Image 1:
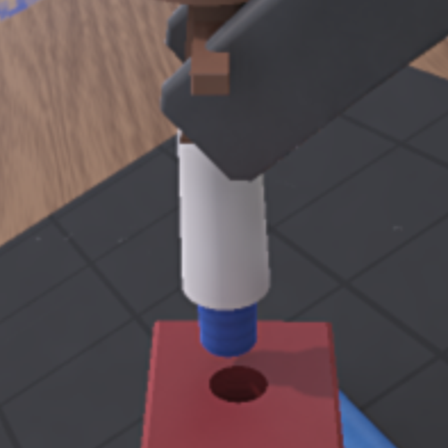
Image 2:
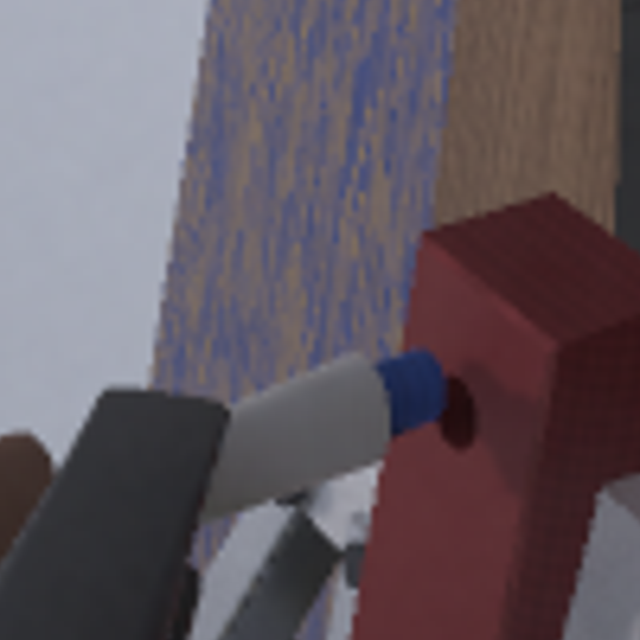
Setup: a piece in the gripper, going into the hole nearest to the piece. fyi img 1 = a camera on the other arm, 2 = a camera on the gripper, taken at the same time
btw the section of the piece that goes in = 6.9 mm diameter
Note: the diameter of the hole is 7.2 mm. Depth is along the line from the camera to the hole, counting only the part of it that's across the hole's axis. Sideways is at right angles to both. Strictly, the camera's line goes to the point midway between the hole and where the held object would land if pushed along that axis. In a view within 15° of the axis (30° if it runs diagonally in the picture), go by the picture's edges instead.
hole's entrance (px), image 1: (238, 384)
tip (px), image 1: (229, 340)
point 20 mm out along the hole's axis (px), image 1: (237, 238)
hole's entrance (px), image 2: (455, 412)
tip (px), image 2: (427, 383)
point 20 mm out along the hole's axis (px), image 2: (297, 477)
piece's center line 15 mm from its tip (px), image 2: (304, 431)
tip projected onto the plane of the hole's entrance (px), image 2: (454, 372)
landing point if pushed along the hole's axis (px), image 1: (229, 365)

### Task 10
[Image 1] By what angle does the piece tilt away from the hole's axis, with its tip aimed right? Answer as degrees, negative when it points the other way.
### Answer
2

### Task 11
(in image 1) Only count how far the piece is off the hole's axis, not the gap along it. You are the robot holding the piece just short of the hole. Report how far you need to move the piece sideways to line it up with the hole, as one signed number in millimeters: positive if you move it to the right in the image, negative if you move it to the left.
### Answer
+1.1 mm

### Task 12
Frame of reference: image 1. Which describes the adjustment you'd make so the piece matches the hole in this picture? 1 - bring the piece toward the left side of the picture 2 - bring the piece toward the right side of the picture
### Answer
2

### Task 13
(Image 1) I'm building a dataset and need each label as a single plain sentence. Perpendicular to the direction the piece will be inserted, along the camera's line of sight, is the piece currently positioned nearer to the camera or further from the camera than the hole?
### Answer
It is positioned further from the camera.

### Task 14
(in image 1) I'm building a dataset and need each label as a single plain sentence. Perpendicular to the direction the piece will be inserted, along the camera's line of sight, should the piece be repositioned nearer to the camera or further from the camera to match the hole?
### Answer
It should be repositioned nearer to the camera.

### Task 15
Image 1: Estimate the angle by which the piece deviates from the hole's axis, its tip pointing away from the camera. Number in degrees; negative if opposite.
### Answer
2

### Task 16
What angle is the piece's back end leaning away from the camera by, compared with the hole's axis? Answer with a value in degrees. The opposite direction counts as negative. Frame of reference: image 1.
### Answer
-2
